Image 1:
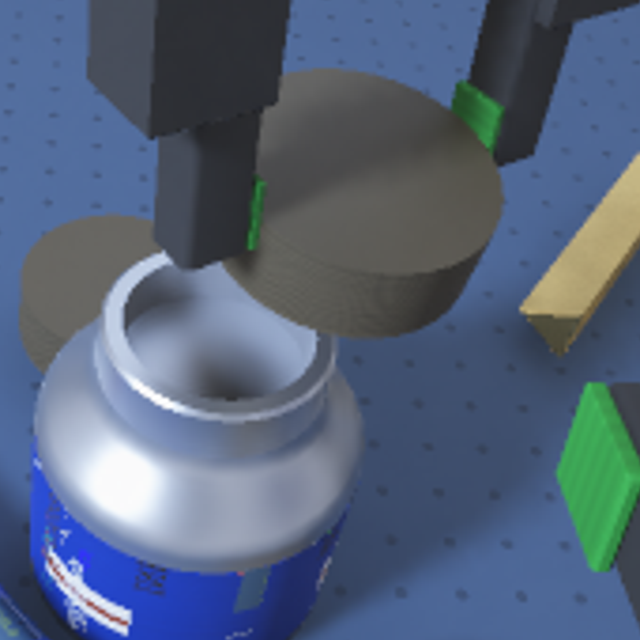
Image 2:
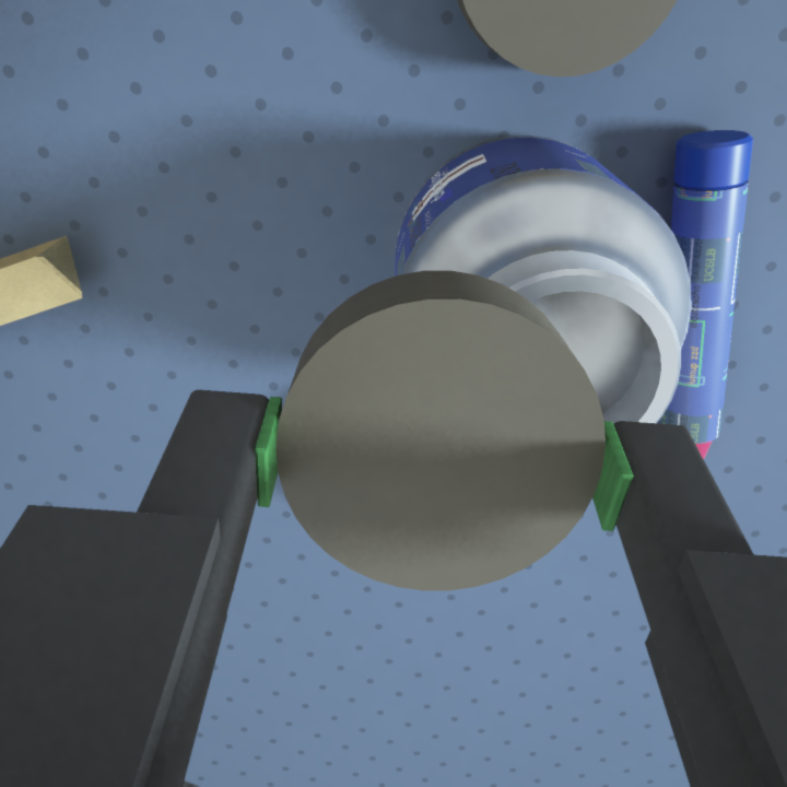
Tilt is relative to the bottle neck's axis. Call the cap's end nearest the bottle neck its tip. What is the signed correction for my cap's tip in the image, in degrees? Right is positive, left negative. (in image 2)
2.4°

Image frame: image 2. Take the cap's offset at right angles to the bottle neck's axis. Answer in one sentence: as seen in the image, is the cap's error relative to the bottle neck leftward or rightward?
Its error is leftward.

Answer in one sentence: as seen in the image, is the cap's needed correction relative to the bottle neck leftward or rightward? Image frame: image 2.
Its needed correction is rightward.

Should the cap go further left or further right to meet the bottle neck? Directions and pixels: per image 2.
right

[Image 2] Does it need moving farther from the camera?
Yes.

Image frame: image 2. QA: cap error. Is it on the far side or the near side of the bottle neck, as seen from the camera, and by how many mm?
Near side, 7.8 mm

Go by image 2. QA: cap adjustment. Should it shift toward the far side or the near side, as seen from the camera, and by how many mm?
Far side, 7.8 mm

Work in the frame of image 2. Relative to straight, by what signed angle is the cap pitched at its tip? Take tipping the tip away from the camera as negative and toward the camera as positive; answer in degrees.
-5.7°

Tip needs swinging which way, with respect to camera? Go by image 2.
Toward the camera.
